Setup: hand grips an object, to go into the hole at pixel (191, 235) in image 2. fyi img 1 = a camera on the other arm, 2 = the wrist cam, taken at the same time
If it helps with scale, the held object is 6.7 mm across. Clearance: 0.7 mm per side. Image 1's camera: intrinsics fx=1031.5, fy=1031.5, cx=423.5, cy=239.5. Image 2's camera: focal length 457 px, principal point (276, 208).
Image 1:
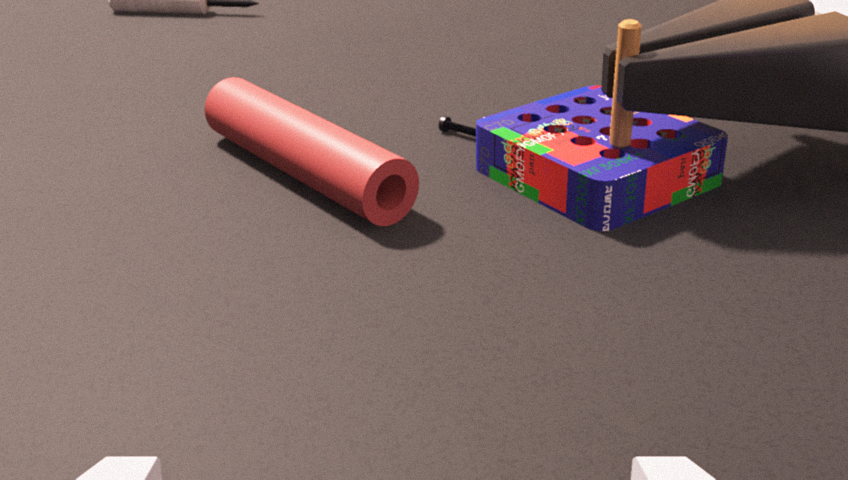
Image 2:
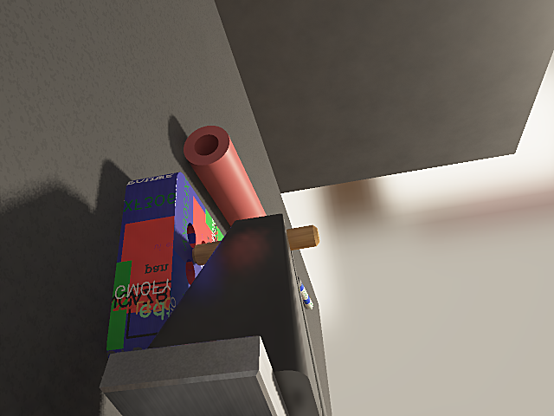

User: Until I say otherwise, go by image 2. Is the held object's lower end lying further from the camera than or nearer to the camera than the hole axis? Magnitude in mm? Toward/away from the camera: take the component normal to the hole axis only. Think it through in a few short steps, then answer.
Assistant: Image 2: tip at (194, 255), hole at (191, 235)
Image 1: tip at (619, 145), hole at (612, 153)
Let g be the gap along the axis, d the offset away from image 2's camera, and s the offset downward in image 2
s ≈ 6.5 mm
In image 2 it looks -0.1 mm out along the axis: 0.95 g + 0.32 d - 0.01 s = -0.1
In image 1 it looks 2.2 mm across the axis (right is positive): -0.97 d + 0.24 s = 2.2
Solving: g = 0.2 mm, d = -0.7 mm
Answer: Nearer, 0.7 mm

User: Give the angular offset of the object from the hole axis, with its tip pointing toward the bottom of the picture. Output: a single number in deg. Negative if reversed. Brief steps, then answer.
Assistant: Tip at (194, 255)
30 mm back along its center line: (287, 240)
If it were straight, that would be at (287, 241)
The difference has a component of 1.1 px toward the top of the picture
At about 3.26 px/mm, that's 1.1 / 3.26 = 0.3 mm
Its back end leans asin(0.3 / 30) = 1° that way, so its tip points toward the bottom of the picture
Answer: 1

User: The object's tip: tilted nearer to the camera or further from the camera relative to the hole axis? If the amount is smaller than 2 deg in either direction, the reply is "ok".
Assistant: ok

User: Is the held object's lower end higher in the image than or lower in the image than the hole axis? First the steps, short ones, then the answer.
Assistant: Tip at (194, 255), hole at (191, 235)
Gap along the axis ≈ 0.2 mm
Pushed straight in, it lands at (194, 255)
Its miss has a component of 20.5 px toward the bottom of the picture
Scale that way ≈ 3.15 px/mm
Offset = 20.5 / 3.15 = 6.5 mm
Answer: Lower
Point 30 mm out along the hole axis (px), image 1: (619, 60)
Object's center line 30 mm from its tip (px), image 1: (627, 53)
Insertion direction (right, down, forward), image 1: [0.02, 0.88, 0.47]
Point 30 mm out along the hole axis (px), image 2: (283, 220)
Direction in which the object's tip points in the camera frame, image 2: [-0.97, 0.17, 0.14]
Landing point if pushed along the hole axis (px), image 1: (619, 146)
